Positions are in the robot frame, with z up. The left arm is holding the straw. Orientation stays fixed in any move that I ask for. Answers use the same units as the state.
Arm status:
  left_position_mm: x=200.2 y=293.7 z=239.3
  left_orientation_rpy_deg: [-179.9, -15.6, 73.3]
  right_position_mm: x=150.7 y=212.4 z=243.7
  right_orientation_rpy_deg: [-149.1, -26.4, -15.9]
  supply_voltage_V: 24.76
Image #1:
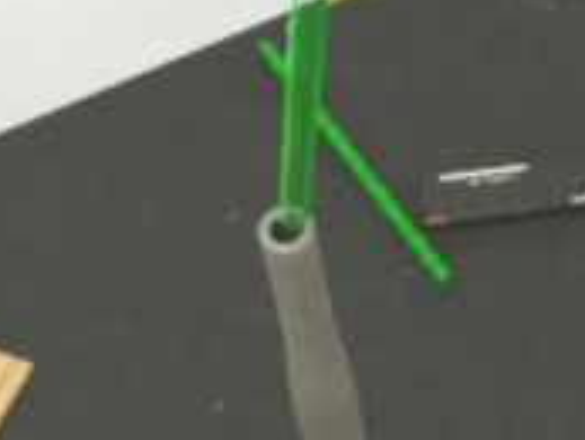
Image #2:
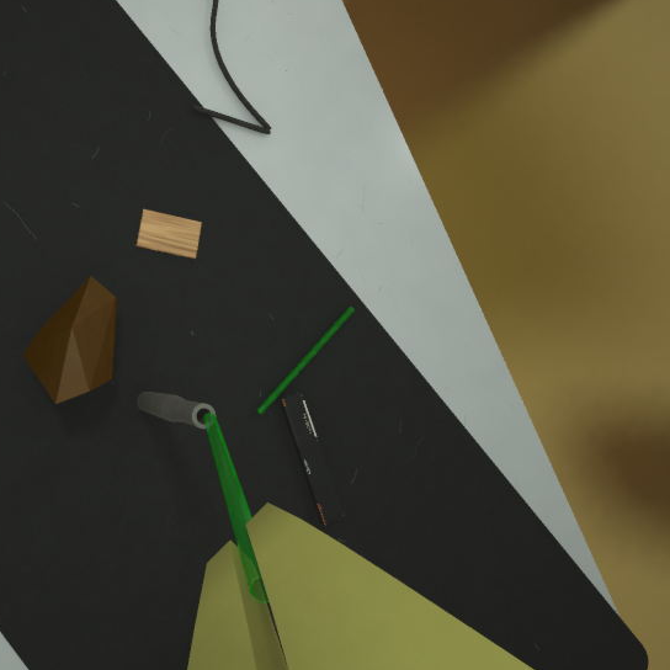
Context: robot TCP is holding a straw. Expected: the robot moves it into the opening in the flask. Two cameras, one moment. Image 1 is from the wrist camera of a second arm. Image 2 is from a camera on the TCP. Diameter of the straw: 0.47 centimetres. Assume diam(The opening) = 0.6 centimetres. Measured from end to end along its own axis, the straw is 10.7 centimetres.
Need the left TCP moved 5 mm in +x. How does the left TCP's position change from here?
x=5.0 y=0.0 z=0.0
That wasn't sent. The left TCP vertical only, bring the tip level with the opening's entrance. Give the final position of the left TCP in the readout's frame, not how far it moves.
x=200.2 y=293.7 z=238.4
